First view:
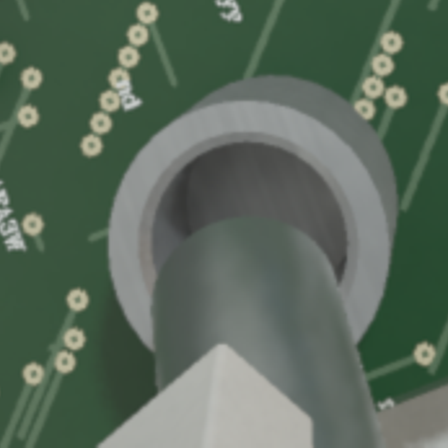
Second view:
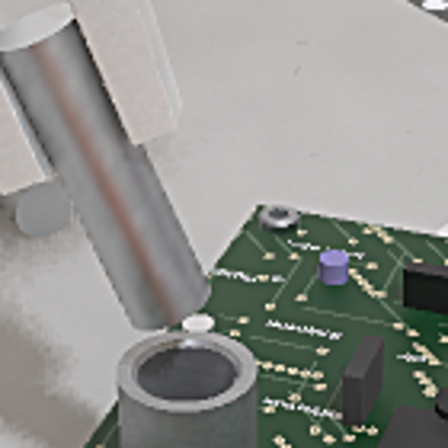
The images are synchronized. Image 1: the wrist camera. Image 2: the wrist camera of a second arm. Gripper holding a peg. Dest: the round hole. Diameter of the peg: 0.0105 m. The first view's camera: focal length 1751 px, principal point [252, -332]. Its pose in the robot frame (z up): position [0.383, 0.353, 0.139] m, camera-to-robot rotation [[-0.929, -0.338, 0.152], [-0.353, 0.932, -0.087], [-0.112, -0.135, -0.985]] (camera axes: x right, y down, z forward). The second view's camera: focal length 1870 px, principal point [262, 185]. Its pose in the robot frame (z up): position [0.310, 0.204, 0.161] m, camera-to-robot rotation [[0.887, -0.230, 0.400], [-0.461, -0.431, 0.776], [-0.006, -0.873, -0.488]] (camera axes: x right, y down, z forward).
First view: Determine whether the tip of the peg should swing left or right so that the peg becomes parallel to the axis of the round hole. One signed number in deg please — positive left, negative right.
-12

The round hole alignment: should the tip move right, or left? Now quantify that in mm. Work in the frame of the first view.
left, 0.9 mm

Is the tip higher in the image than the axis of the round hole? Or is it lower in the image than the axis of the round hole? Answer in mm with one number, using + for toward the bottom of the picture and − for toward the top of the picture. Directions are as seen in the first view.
+1.5

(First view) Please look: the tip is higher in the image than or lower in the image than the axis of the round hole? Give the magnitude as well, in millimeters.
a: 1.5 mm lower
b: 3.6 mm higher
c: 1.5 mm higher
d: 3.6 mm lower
a

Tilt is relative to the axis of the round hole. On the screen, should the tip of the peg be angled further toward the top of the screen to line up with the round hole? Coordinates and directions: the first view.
No

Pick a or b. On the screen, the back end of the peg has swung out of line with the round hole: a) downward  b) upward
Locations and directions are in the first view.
a
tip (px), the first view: [244, 304]
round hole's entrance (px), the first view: [247, 245]
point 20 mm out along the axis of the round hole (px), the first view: [201, 321]
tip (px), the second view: [170, 304]
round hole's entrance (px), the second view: [186, 369]
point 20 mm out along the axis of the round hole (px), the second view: [182, 228]
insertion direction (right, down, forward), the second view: [0.01, 0.87, 0.49]
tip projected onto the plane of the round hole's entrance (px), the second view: [172, 368]
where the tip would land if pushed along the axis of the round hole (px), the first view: [262, 270]

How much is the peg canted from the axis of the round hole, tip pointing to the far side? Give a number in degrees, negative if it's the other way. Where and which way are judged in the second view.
-4

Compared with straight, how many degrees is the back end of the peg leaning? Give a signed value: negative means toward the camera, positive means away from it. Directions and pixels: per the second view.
+4°
